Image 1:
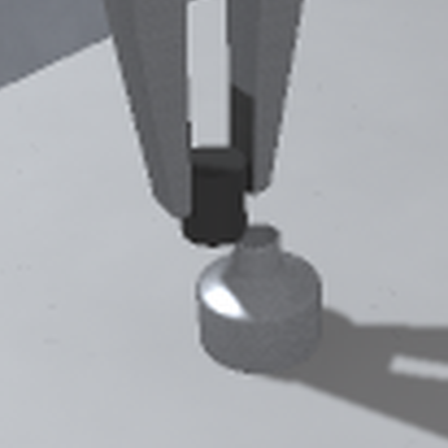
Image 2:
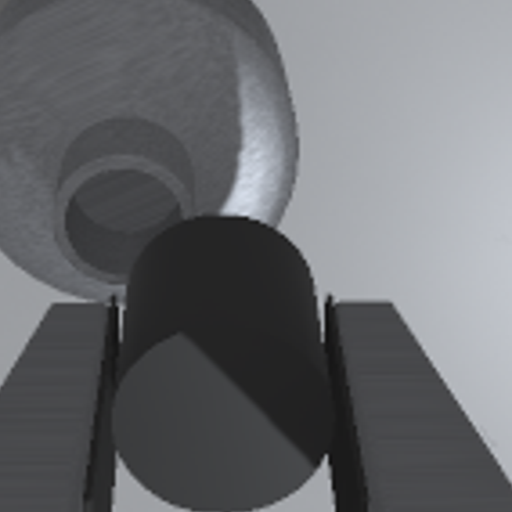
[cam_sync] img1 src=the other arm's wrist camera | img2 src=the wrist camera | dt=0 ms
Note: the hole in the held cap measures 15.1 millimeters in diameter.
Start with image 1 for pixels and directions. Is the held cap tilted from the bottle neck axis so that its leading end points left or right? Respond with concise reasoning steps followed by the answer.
Leading end at [214, 229]
20 mm back along its center line: [212, 169]
If it were straight, that would be at [210, 169]
The difference has a component of 1.9 px right
At about 3.6 px/mm, that's 1.9 / 3.6 = 0.5 mm
Its back end leans asin(0.5 / 20) = 1° that way, so its leading end points left
So: Left

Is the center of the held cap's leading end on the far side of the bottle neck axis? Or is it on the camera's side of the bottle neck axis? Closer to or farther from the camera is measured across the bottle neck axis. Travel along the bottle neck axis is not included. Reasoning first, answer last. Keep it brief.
Image 1: leading end at [214, 229], bottle neck at [256, 235]
Image 2: leading end at [220, 299], bottle neck at [124, 223]
Let g be the gap along the axis, d the offset away from image 1's camera, and s the offset to the right in image 1
s ≈ -12.1 mm
In image 1 it looks 2.3 mm out along the axis: 0.84 g + 0.55 d + 0.01 s = 2.3
In image 2 it looks 6.9 mm out along the axis: 0.42 g + 0.83 d - 0.37 s = 6.9
Solving: g = 1.5 mm, d = 2.2 mm
So: Far side
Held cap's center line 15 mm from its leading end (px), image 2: [222, 376]
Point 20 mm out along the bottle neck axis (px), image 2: [116, 323]
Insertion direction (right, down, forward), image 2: [-0.04, -0.44, 0.90]
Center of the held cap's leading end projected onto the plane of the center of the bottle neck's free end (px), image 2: [220, 291]
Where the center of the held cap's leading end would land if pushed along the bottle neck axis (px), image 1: [214, 234]
